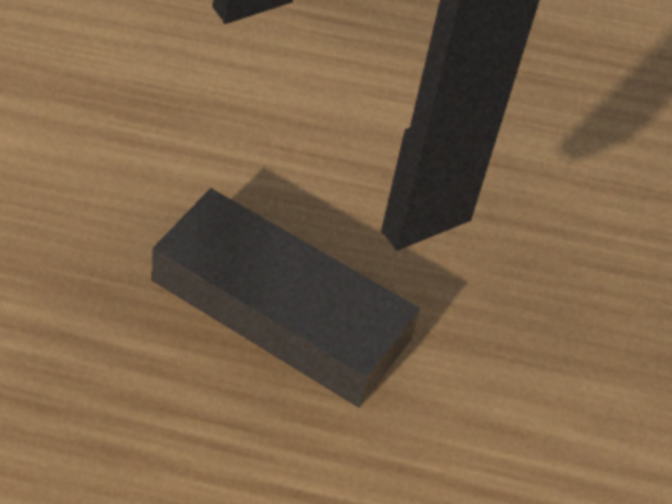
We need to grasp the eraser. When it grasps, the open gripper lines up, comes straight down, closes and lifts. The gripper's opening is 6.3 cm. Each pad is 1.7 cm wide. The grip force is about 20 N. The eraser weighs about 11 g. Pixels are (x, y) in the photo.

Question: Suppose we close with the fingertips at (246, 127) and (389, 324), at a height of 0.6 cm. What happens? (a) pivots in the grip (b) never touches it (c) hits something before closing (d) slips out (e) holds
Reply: c
